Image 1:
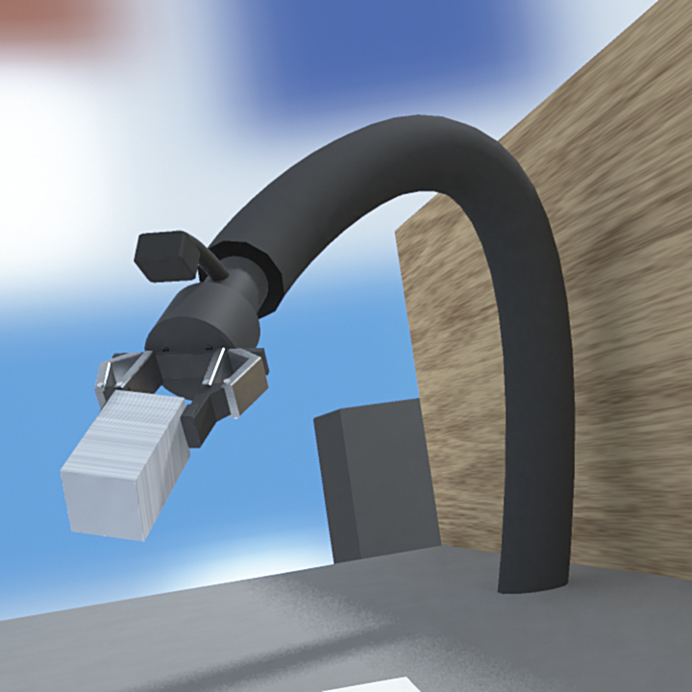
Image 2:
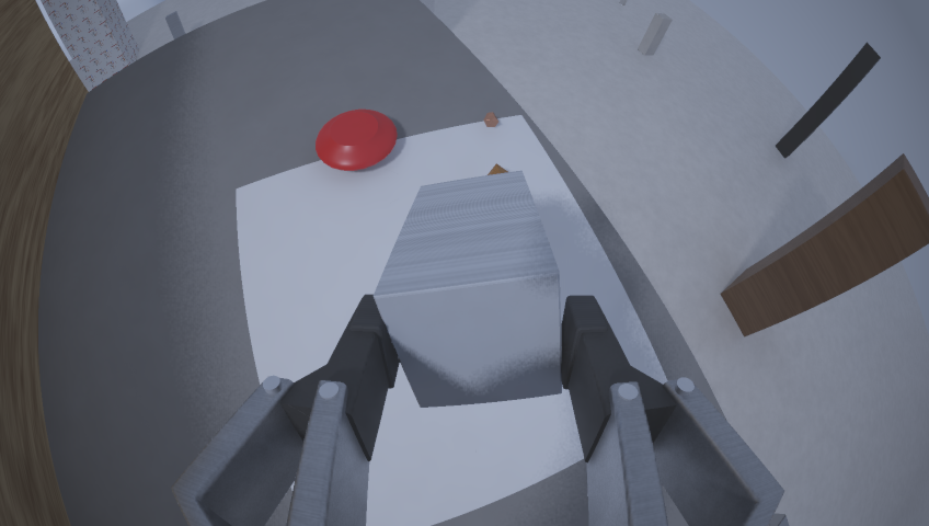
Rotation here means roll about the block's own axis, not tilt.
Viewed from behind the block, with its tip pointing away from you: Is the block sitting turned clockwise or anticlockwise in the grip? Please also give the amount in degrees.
Anticlockwise, 9 deg
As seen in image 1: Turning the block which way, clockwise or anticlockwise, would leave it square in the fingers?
Anticlockwise
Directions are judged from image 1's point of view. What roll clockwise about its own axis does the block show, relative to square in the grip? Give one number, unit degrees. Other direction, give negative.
9
